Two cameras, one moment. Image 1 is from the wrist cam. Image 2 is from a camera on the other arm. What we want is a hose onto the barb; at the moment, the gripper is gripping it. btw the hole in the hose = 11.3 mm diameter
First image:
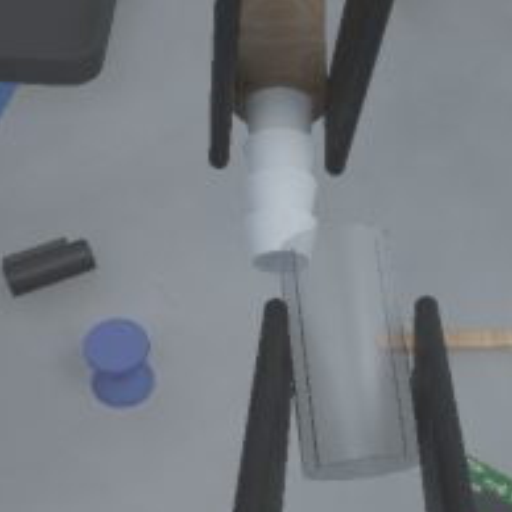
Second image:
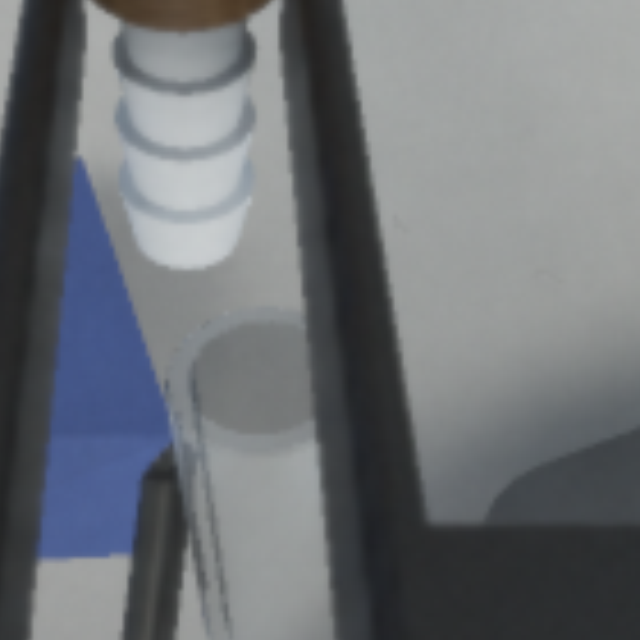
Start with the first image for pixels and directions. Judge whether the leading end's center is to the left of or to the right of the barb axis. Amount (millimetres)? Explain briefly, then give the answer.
Leading end at (334, 247), barb at (281, 262)
Gap along the axis ≈ 3.0 mm
Pushed straight on, it lands at (333, 226)
Its miss has a component of 52.7 px to the right
Scale that way ≈ 7.2 px/mm
Offset = 52.7 / 7.2 = 7.3 mm
So: right, 7.3 mm
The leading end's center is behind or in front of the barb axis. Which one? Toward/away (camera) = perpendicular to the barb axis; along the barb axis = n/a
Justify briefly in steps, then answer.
The first image: leading end at (334, 247), barb at (281, 262)
The second image: leading end at (262, 376), barb at (187, 231)
Let g be the gap along the axis, d the offset away from the first image's camera, and s the offset to the right in the first image
s ≈ 7.3 mm
In the first image it looks -1.9 mm out along the axis: 0.92 g + 0.39 d - 0.01 s = -1.9
In the second image it looks 11.0 mm out along the axis: 0.72 g - 0.69 d + 0.1 s = 11.0
Solving: g = 3.0 mm, d = -11.8 mm
So: in front
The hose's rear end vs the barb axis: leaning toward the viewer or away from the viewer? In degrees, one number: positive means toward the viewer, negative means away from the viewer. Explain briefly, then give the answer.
Leading end at (334, 247)
20 mm back along its center line: (353, 393)
If it were straight, that would be at (338, 393)
The difference has a component of 0.1 px away from the viewer
At about 2.05 px/mm, that's 0.1 / 2.05 = 0.0 mm
Its rear end leans asin(0.0 / 20) = 0° that way
So: 0
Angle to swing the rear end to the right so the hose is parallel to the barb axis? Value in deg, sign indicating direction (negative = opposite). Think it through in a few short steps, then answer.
Leading end at (334, 247)
20 mm back along its center line: (353, 393)
If it were straight, that would be at (338, 393)
The difference has a component of 14.6 px to the right
At about 7.92 px/mm, that's 14.6 / 7.92 = 1.8 mm
Its rear end leans asin(1.8 / 20) = 5° that way, so its leading end points to the left
So: -5
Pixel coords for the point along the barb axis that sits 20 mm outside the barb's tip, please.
(283, 395)
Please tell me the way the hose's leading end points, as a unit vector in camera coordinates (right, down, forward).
[-0.12, -0.96, 0.27]
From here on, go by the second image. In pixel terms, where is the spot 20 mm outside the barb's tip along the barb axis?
(189, 394)
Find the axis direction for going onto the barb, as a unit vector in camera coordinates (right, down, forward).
[-0.01, -0.81, -0.58]
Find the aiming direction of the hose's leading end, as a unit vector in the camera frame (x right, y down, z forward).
[-0.10, -0.81, -0.57]
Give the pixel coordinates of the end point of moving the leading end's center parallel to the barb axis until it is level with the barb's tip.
(262, 348)
